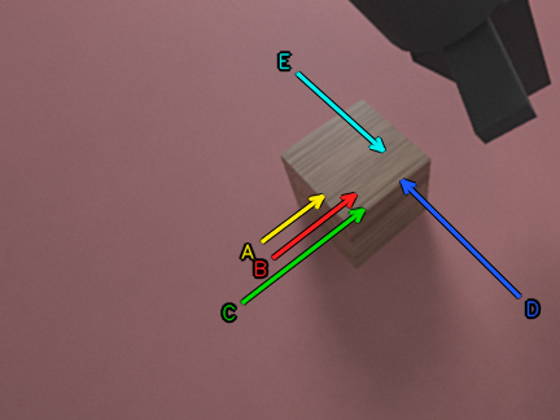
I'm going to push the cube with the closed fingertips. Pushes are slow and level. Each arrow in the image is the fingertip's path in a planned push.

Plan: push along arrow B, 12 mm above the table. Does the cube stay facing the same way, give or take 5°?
Yes
